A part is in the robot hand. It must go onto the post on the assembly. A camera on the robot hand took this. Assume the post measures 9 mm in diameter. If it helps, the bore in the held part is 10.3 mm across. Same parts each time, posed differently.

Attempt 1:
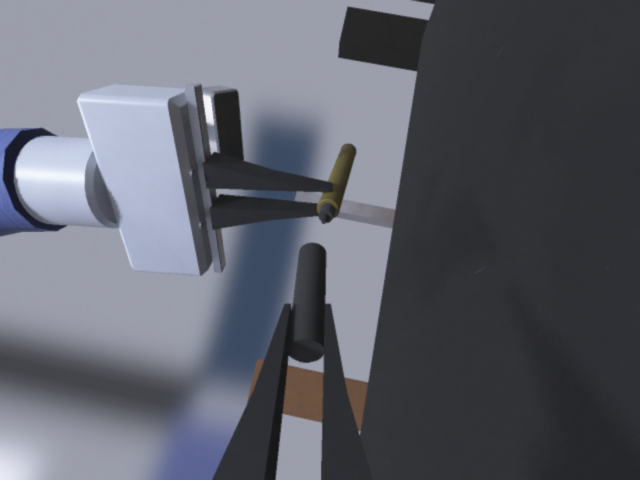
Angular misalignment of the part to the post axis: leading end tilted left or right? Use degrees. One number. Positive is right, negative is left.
-9

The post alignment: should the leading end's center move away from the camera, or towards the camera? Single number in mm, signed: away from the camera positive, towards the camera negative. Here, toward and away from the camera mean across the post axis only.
0

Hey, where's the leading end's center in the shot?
(312, 253)

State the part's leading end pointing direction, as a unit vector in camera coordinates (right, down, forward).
[0.03, -0.59, 0.81]

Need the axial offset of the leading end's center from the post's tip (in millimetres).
31

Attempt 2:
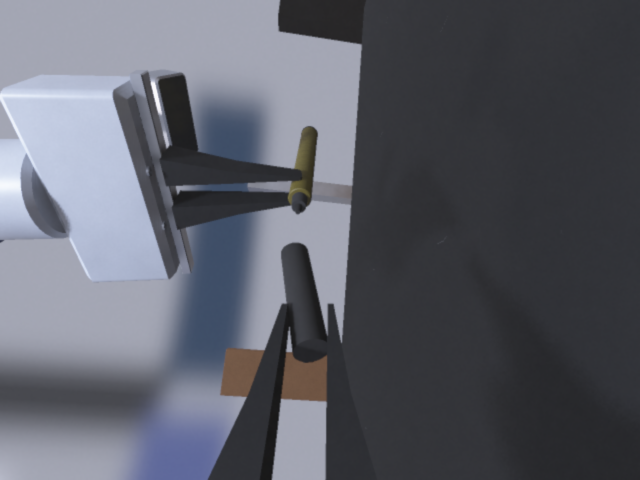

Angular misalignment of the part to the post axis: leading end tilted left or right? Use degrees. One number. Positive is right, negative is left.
-11

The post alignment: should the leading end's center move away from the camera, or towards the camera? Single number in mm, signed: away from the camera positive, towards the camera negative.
-5

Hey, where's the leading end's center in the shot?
(294, 253)

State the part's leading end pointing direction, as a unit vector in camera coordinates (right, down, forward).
[-0.17, -0.59, 0.79]

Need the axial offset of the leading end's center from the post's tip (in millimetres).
29

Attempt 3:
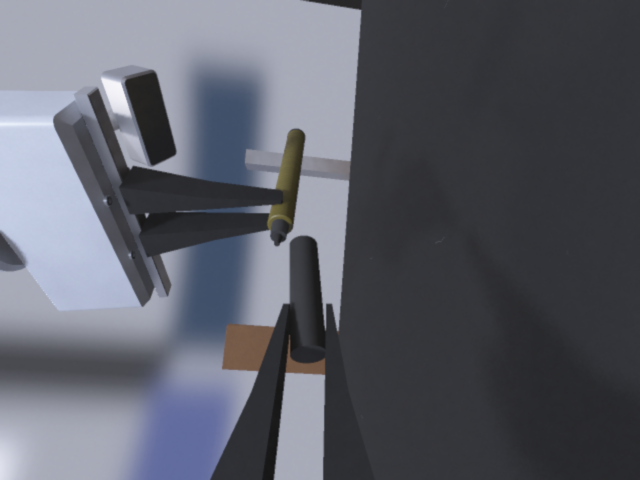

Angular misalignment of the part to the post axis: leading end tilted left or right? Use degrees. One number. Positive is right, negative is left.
-6

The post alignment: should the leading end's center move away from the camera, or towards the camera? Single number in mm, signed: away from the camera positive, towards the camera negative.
+5

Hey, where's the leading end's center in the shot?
(303, 245)

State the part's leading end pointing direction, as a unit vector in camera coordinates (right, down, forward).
[-0.07, -0.70, 0.72]

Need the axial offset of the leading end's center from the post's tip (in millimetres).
3

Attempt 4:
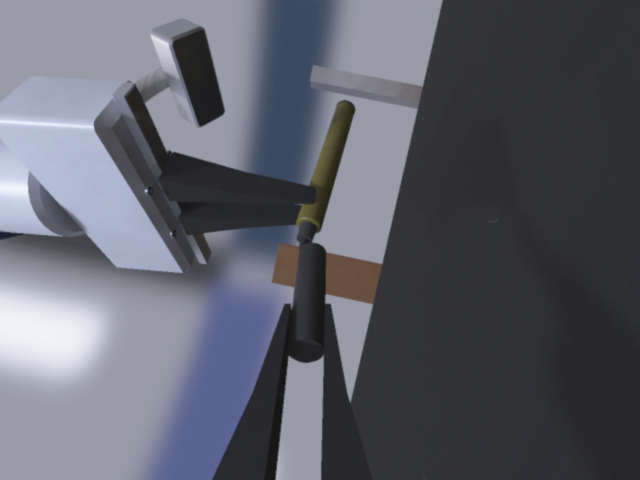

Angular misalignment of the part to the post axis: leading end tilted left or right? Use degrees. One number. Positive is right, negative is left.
-7

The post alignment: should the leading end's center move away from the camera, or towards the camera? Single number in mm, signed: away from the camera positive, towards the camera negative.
+3

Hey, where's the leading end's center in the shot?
(312, 253)

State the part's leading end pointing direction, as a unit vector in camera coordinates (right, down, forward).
[0.03, -0.59, 0.81]

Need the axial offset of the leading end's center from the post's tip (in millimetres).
2
